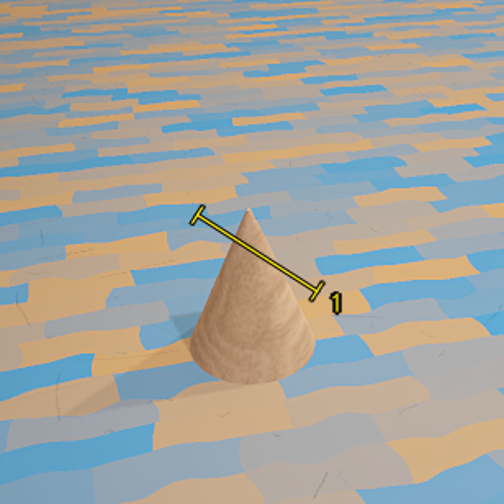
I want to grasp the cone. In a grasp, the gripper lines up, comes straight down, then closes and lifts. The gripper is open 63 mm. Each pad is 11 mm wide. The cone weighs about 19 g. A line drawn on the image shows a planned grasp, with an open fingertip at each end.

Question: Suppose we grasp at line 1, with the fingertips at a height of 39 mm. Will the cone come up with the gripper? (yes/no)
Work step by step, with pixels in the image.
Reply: Open fingertips: (197, 215) and (316, 291)
Way in: clear.
The fingers overlap it by 15 mm from their tips.
Width at the pads: 13 mm
Once gripped, the pads press on it about 20° from head-on.
Weight: about 19 g
Center of mass: (251, 310), 1 mm horizontally from the middle of where it's gripped
The pads can hold that.
Answer: yes
